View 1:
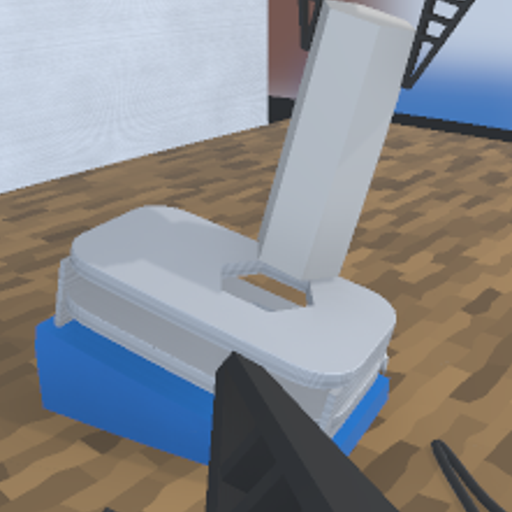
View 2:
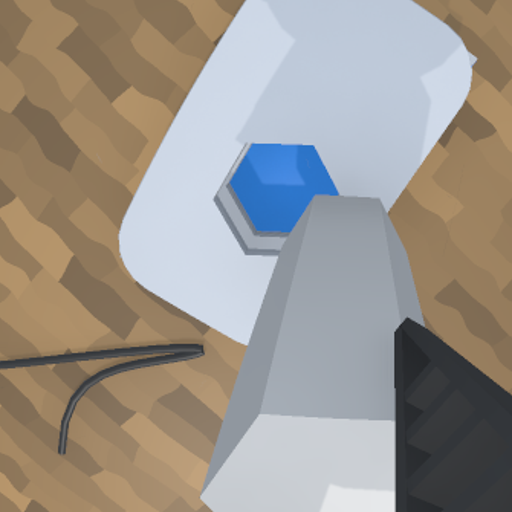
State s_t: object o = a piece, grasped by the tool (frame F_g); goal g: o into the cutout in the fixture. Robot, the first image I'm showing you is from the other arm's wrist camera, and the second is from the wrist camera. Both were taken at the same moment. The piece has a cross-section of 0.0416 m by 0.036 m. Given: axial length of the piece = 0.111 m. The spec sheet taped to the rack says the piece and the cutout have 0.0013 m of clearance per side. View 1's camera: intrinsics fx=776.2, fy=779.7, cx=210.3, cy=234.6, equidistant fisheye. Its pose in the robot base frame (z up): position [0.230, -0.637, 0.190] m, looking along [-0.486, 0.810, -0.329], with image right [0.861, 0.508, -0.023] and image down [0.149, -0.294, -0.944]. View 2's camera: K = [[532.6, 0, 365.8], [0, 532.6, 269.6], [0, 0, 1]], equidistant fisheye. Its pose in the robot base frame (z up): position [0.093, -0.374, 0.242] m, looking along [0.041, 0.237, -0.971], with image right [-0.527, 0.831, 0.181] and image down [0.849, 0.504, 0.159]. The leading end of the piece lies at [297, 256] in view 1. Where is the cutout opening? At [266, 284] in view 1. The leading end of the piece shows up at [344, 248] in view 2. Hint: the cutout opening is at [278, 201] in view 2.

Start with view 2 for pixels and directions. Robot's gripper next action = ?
Swing the piece's back end 2.6° towards the camera, pivoting on its tip. Shift the piece 24.5 mm left and 11.2 mm towards the camera. Then push it straight in.

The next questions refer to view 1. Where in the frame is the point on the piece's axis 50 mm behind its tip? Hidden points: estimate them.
[329, 154]

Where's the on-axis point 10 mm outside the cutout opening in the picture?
[272, 263]

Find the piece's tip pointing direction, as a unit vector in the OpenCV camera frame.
[-0.22, 0.86, 0.46]

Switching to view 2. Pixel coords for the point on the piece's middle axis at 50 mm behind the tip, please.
[341, 319]

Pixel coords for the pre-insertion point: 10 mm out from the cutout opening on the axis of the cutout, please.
[274, 208]

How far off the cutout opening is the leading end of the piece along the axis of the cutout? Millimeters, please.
3.8 mm

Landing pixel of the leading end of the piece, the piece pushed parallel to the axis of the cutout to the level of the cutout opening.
[344, 244]

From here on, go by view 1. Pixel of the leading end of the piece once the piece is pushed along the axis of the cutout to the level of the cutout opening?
[295, 264]

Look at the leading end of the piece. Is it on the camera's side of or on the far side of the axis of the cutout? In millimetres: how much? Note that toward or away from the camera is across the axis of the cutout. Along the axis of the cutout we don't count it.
Far side, 25.0 mm

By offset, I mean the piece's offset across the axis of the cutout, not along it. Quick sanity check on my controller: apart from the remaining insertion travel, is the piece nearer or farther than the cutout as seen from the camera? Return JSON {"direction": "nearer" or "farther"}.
{"direction": "farther"}
